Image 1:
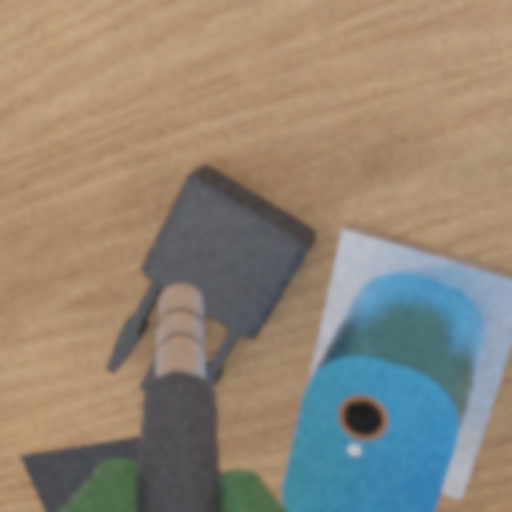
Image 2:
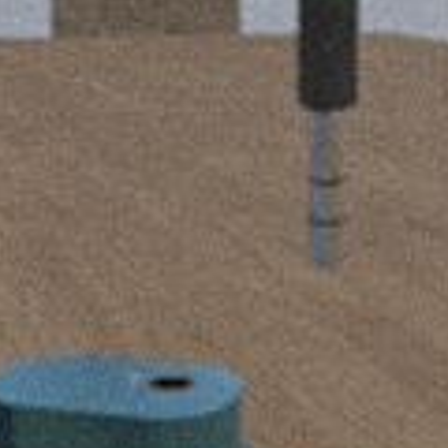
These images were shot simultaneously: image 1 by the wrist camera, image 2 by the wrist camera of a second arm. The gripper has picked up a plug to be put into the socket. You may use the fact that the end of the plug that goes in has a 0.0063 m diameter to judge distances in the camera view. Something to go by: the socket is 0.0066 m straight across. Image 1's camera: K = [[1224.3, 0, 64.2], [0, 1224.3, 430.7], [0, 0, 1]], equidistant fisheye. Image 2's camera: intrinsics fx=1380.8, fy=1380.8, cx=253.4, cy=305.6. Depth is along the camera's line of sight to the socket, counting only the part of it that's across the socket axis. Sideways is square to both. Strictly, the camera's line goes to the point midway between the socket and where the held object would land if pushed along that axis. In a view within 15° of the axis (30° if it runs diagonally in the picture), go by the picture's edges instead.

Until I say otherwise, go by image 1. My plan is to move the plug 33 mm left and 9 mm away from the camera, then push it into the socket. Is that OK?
Not yet. That move goes the wrong way. Tilt the plug's tail end 17° left and 8° away from the camera, pivoting on its tip. Move the plug 33 mm right and 9 mm away from the camera. Then slide it straight in.
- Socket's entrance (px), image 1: (362, 417)
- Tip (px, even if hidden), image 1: (181, 300)
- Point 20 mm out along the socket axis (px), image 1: (333, 483)
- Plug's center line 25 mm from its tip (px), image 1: (180, 384)
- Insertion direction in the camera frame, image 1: [0.41, -0.49, 0.77]
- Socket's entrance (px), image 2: (170, 383)
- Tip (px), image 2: (326, 263)
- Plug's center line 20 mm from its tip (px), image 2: (327, 156)
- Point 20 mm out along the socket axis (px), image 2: (170, 255)
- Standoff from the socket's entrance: 14 mm
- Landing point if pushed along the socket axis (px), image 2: (324, 340)
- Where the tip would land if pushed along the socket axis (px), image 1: (210, 265)
